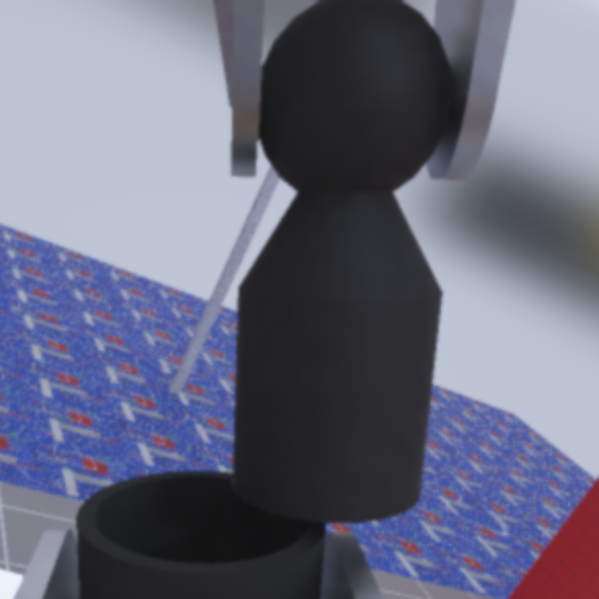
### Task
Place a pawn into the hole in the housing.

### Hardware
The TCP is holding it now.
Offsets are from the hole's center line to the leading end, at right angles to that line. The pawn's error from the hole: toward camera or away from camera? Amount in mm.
Away from camera, 5.4 mm.
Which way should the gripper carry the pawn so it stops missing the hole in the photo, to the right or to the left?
It should carry it to the left.
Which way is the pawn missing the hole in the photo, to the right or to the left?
It's missing it to the right.
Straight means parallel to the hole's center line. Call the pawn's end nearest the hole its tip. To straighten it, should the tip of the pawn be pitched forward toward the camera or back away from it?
The tip should be pitched back away from the camera.
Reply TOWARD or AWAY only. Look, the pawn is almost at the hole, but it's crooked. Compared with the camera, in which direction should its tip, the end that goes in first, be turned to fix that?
AWAY
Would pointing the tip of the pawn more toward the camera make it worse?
Yes
